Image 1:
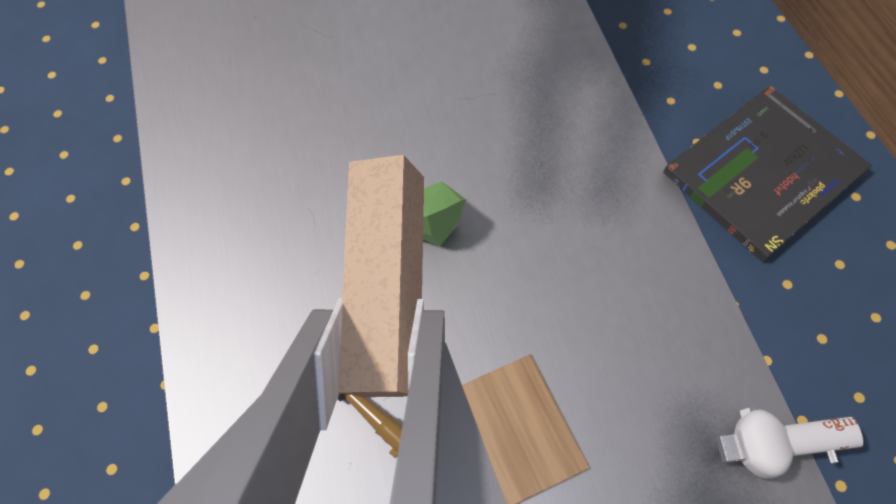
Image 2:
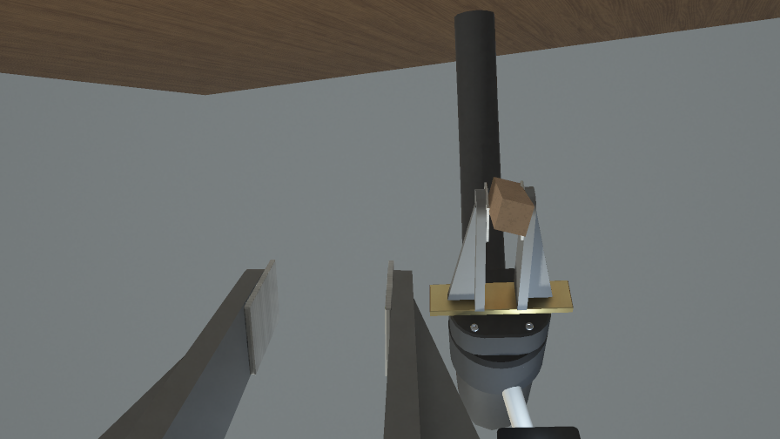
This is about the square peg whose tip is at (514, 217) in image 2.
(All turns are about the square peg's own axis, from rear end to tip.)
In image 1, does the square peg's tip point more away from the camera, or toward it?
away
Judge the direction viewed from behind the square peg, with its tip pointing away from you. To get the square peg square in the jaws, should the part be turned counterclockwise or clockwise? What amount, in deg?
clockwise, 16.7 deg
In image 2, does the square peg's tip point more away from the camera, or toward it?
toward
